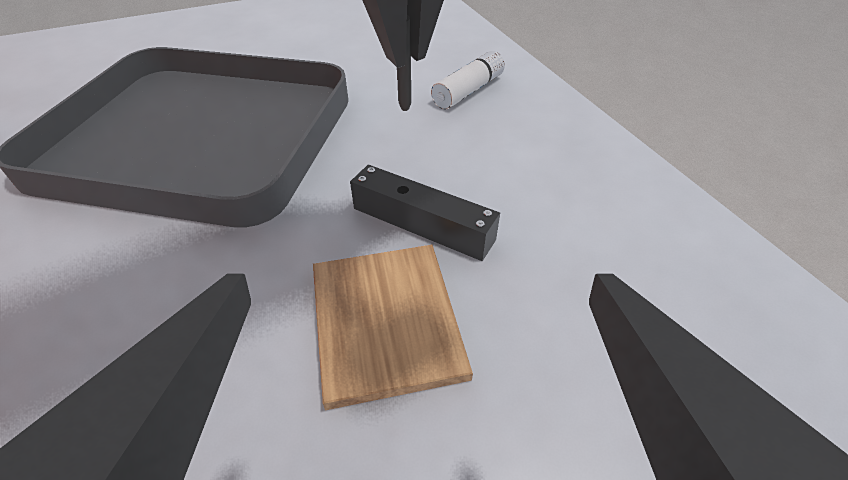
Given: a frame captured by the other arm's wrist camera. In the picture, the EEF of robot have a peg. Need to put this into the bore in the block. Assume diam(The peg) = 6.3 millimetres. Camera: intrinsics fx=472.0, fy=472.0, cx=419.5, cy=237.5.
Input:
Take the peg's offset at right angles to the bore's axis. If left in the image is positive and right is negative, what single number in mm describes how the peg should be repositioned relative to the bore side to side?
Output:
+2.8 mm
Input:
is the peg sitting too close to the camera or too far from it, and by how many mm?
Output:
too close to the camera, 4.6 mm
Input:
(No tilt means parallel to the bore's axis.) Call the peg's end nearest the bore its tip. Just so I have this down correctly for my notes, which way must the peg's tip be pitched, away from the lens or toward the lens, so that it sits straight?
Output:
Toward
